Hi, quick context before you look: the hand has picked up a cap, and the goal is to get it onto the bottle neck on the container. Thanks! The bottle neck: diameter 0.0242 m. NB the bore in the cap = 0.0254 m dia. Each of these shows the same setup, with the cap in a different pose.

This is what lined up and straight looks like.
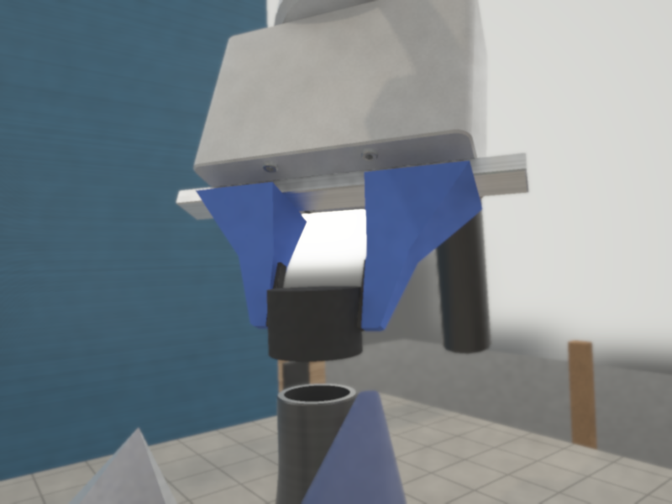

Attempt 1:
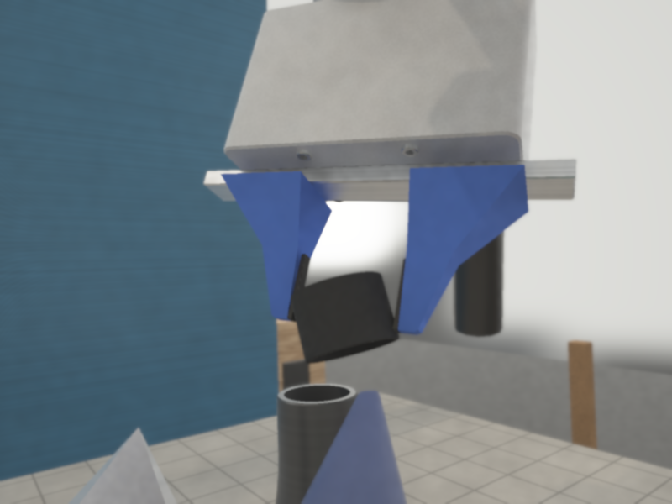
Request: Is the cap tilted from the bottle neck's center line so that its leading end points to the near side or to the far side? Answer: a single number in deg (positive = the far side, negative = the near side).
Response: -15.3
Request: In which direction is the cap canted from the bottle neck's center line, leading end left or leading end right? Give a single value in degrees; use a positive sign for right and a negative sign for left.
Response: 12.3
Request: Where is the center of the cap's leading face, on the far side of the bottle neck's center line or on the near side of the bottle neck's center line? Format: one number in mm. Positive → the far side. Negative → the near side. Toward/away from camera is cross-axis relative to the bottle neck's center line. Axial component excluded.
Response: -5
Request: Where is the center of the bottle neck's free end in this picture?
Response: [317, 392]

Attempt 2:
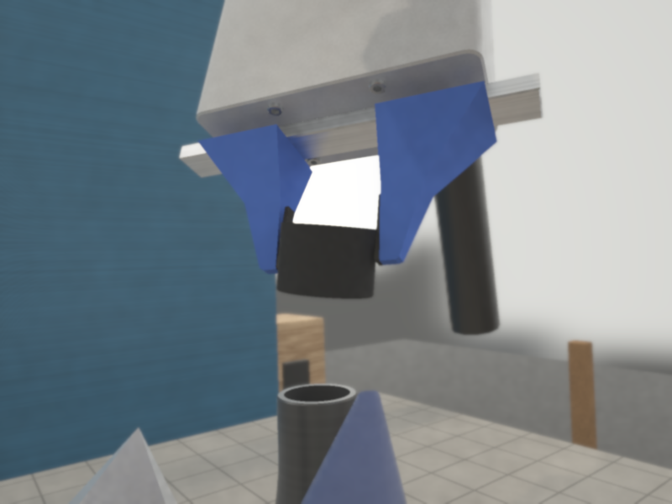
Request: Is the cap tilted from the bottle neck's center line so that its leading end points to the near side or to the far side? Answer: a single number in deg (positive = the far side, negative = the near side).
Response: 2.6
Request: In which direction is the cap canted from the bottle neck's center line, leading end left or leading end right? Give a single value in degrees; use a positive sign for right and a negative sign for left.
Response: -6.0
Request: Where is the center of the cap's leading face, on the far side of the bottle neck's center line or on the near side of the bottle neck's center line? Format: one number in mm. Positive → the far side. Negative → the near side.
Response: -5
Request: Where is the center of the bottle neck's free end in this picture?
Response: [317, 392]
